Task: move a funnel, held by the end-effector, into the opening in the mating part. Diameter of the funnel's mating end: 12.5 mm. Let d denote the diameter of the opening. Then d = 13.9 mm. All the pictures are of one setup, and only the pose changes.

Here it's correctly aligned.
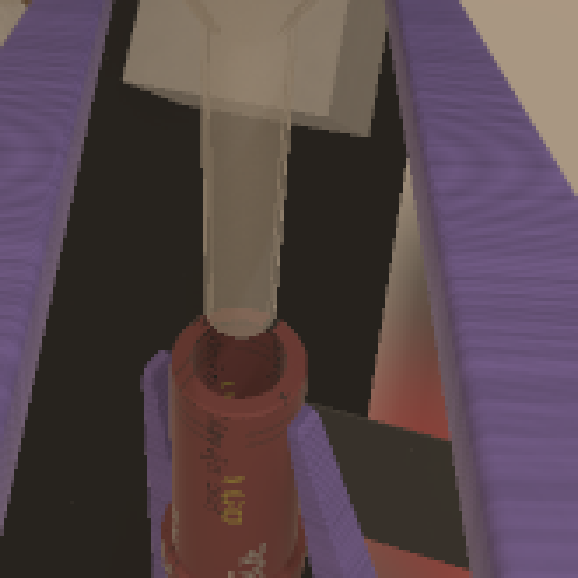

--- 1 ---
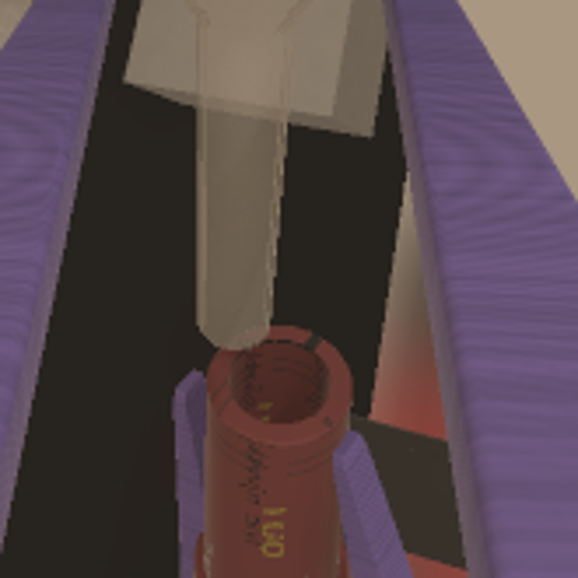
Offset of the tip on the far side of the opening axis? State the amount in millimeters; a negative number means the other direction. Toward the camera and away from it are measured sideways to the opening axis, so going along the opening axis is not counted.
6.8

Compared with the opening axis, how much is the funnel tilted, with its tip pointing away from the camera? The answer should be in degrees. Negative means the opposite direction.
-2.5

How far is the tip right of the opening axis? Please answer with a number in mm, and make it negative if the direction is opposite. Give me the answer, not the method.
-6.5
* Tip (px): (234, 322)
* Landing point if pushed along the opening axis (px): (233, 338)

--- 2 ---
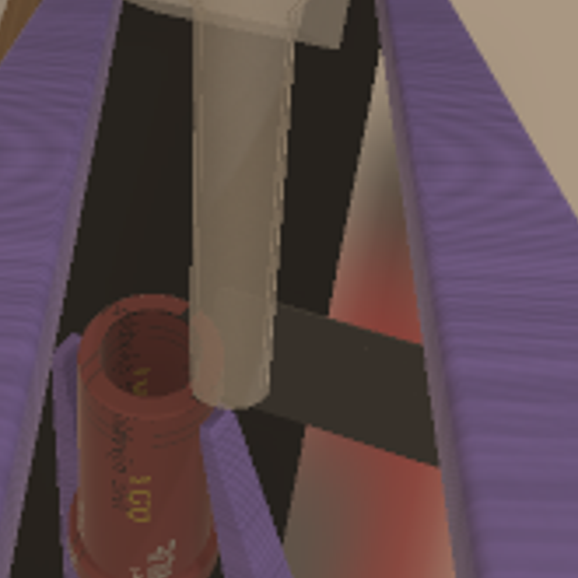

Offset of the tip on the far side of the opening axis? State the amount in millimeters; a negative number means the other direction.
-7.8

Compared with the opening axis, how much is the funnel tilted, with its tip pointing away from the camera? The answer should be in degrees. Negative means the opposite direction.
-20.5

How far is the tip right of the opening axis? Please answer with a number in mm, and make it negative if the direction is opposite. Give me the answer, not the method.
10.4
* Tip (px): (229, 385)
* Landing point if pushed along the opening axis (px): (227, 407)

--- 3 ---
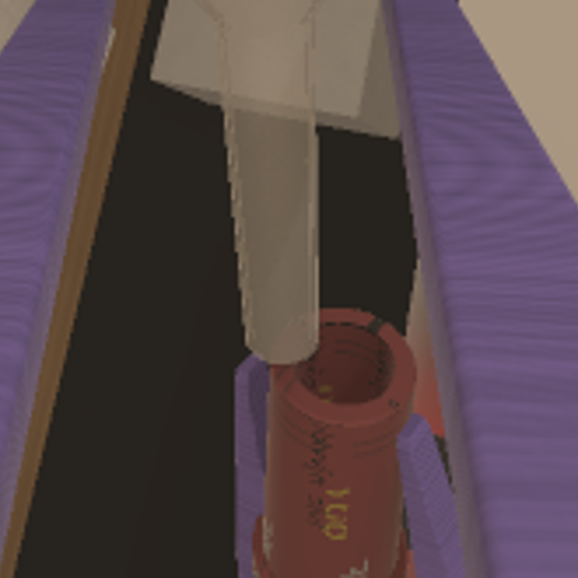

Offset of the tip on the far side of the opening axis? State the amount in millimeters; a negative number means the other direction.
2.1

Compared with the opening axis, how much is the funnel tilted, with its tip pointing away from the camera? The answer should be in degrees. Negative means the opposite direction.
-5.1

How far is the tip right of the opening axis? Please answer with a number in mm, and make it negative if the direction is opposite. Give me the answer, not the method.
-8.4
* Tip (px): (282, 337)
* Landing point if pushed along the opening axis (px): (282, 343)

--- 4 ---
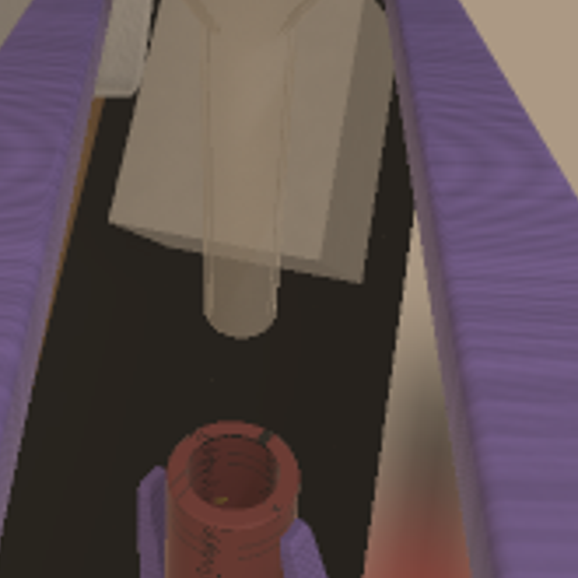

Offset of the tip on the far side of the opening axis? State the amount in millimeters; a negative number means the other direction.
-0.3

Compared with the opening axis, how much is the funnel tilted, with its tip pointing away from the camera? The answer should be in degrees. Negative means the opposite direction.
6.2

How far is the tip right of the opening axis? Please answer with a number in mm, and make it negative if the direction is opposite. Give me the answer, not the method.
0.2
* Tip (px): (240, 309)
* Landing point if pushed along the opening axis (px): (234, 473)
